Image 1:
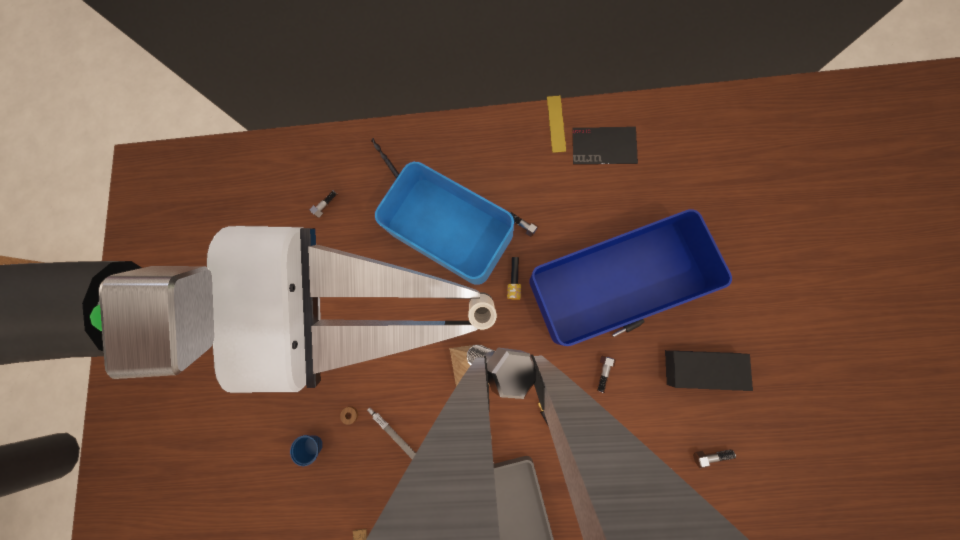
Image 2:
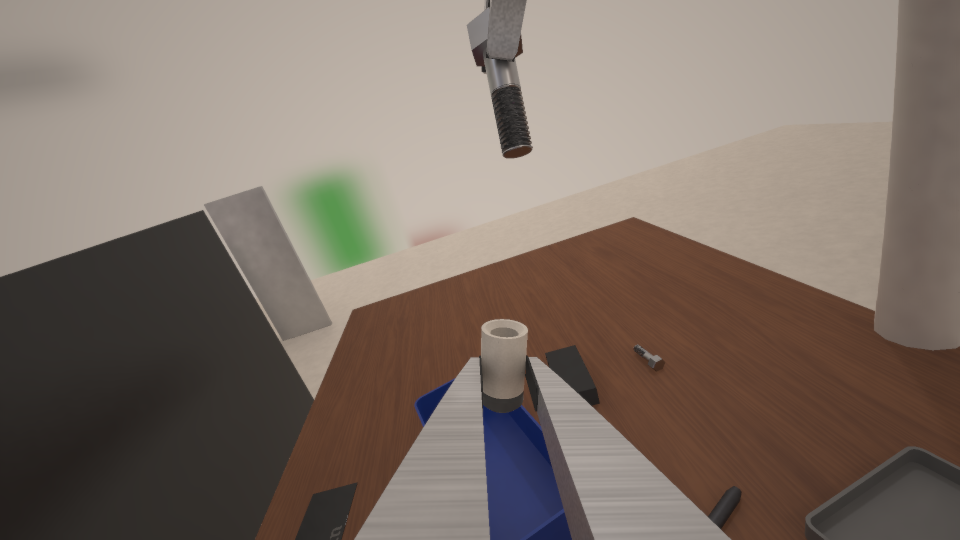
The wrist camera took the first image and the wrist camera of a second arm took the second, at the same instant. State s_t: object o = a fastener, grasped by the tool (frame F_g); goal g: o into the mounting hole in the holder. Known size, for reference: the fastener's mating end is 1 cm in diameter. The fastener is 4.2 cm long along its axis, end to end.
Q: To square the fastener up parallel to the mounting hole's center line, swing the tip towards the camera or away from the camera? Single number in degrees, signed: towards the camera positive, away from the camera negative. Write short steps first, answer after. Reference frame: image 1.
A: Tip at (476, 355)
30 mm back along its center line: (502, 368)
If it were straight, that would be at (477, 386)
The difference has a component of 13.1 px towards the camera
At about 2.54 px/mm, that's 13.1 / 2.54 = 5.2 mm
Its back end leans asin(5.2 / 30) = 10° that way, so its tip points away from the camera
So: 10
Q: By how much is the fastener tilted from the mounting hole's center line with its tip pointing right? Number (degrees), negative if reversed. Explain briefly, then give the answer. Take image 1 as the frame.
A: Tip at (476, 355)
30 mm back along its center line: (502, 368)
If it were straight, that would be at (477, 386)
The difference has a component of 26.3 px right
At about 2.69 px/mm, that's 26.3 / 2.69 = 9.8 mm
Its back end leans asin(9.8 / 30) = 19° that way, so its tip points left
So: -19
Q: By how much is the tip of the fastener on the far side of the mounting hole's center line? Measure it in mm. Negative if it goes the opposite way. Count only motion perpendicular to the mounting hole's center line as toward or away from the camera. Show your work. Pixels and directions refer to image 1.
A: Image 1: tip at (476, 355), mounting hole at (482, 315)
Image 2: tip at (517, 153), mounting hole at (504, 328)
Let g be the gap along the axis, d the offset away from image 1's camera, and s the offset to the right in image 1
s ≈ -4.5 mm
In image 1 it looks 17.2 mm out along the axis: 0.27 g + 0.96 d + 0.03 s = 17.2
In image 2 it looks 54.4 mm out along the axis: 0.91 g + 0.08 d + 0.41 s = 54.4
Solving: g = 61.7 mm, d = 0.7 mm
So: 0.7
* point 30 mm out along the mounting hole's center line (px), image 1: (484, 331)
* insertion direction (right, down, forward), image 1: [-0.02, -0.15, 0.99]
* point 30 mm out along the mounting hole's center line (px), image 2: (508, 249)
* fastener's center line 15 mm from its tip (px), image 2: (508, 106)
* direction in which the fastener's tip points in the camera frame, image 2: [0.19, 0.98, -0.04]
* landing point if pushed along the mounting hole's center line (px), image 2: (508, 333)
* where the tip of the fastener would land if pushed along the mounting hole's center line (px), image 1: (475, 317)
